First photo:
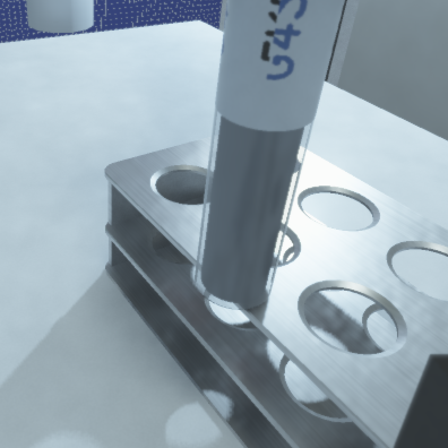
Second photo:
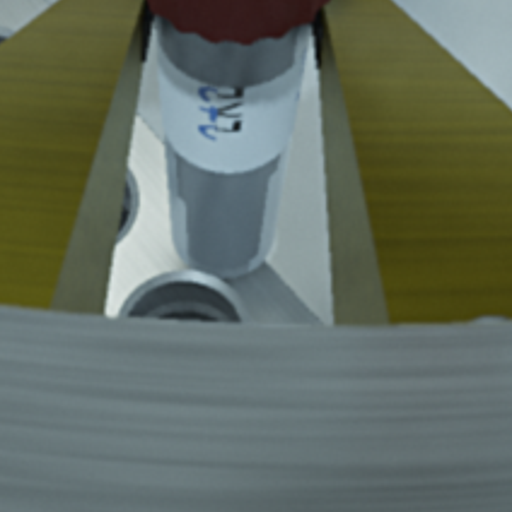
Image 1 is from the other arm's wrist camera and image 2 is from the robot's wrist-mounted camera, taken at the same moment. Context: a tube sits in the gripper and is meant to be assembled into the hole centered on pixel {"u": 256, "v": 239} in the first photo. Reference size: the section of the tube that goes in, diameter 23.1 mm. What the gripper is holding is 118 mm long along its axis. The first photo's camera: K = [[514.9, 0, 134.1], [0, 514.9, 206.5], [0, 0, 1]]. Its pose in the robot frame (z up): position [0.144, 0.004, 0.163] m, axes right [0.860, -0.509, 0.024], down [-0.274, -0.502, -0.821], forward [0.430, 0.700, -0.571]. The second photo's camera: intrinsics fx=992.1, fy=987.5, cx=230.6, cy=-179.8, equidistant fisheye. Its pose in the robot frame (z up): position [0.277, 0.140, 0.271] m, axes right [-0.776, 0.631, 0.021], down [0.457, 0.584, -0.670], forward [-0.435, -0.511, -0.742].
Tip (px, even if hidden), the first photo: (232, 282)
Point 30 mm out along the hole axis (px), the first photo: (271, 162)
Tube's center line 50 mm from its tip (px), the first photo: (258, 139)
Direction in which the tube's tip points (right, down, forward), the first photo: [-0.01, 0.79, 0.61]
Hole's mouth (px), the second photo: (183, 334)
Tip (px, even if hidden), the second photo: (222, 232)
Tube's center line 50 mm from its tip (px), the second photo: (227, 134)
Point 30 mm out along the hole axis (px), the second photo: (179, 301)
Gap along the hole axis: 0.6 mm
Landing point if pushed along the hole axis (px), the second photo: (222, 232)
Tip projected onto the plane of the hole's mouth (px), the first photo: (232, 284)

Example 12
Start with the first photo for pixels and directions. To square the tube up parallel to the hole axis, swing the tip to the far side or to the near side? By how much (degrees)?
Near side, 2.7 degrees

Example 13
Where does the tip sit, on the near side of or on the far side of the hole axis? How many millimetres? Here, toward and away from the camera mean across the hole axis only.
Near side, 24.9 mm

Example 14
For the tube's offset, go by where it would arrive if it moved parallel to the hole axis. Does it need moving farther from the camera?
Yes.

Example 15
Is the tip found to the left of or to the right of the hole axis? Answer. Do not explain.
Left

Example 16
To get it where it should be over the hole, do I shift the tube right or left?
right

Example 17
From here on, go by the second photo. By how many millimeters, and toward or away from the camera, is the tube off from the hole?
23.7 mm away from the camera.

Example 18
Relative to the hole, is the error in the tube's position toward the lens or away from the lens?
Away from the lens
